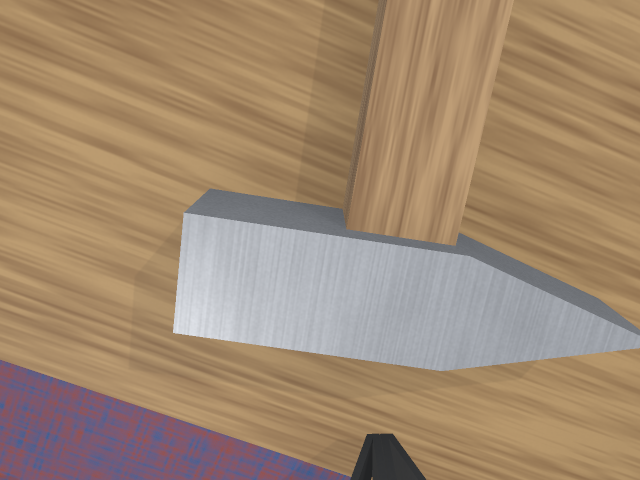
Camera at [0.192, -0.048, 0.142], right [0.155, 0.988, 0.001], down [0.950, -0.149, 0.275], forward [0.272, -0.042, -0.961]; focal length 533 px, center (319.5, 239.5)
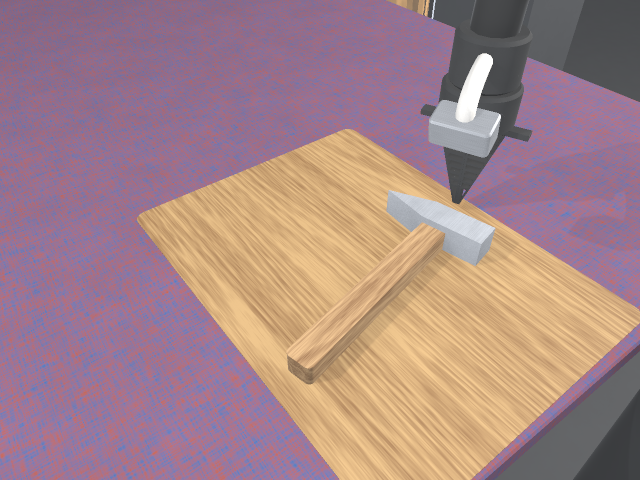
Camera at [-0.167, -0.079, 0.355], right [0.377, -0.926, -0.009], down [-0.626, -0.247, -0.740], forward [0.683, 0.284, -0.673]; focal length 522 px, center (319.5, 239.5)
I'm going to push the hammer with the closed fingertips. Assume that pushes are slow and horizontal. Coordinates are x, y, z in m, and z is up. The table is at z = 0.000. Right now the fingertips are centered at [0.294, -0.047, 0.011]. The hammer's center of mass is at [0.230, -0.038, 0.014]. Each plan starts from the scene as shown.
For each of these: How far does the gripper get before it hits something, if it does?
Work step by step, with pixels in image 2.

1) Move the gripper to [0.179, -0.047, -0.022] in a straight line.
Path of the gripper's tip: [457, 200] to [429, 296]
Height above the table: 0.011 m to -0.022 m
After 0.033 m, a finger hits the hammer at [441, 203].
Answer: About 0.033 m

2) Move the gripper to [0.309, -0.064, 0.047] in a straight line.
Path of the gripper's tip: [457, 200] to [483, 168]
Height above the table: 0.011 m to 0.047 m
Nothing is in the way.
Answer: All the way

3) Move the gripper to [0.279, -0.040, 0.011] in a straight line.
Path of the gripper's tip: [457, 200] to [448, 207]
Height above the table: 0.011 m to 0.011 m
Nothing is in the way.
Answer: All the way

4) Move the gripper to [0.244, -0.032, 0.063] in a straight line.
Path of the gripper's tip: [457, 200] to [440, 183]
Height above the table: 0.011 m to 0.063 m
Nothing is in the way.
Answer: All the way
